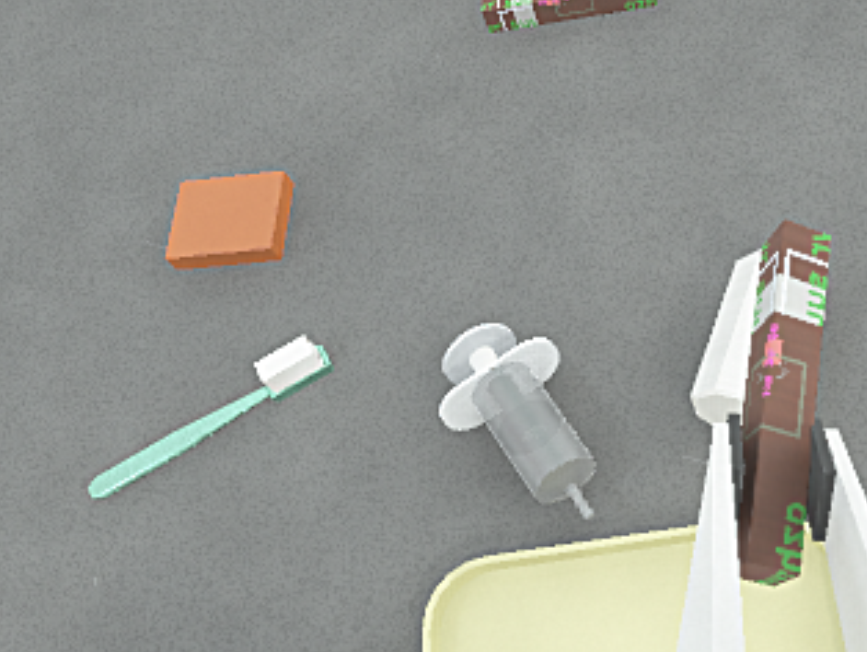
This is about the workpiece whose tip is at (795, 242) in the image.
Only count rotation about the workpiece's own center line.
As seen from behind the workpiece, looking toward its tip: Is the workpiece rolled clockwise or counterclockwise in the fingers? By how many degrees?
clockwise, 19°

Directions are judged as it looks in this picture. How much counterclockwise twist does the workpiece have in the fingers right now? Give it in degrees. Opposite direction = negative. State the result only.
-19

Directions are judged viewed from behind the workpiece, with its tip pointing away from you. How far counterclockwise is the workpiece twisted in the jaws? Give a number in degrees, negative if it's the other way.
-19

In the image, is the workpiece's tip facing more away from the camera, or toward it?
away

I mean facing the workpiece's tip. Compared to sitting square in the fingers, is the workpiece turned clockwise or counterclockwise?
counterclockwise
